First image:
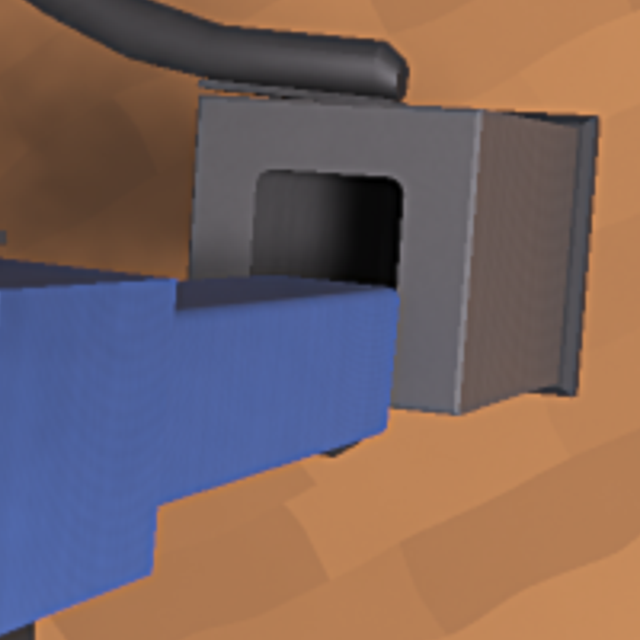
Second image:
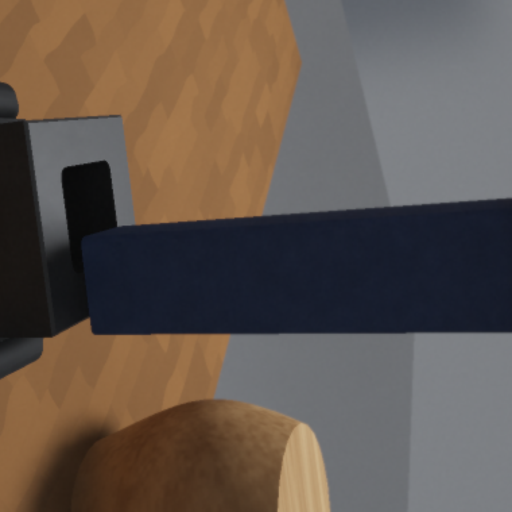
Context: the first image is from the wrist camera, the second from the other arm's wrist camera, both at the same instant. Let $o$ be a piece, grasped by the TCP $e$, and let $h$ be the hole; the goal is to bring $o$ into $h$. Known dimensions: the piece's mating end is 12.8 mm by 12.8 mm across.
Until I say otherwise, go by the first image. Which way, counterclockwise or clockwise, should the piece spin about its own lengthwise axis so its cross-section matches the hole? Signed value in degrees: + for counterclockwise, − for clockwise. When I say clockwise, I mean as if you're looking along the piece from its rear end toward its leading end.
1.5
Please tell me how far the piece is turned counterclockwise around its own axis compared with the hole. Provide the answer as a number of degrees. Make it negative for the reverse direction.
-1.5
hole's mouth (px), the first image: [324, 251]
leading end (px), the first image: [323, 354]
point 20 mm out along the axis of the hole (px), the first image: [236, 255]
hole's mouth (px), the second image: [92, 214]
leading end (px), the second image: [108, 278]
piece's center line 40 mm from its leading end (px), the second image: [422, 265]
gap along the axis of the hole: 0.8 mm
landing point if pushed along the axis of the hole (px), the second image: [103, 278]
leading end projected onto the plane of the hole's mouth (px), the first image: [327, 353]
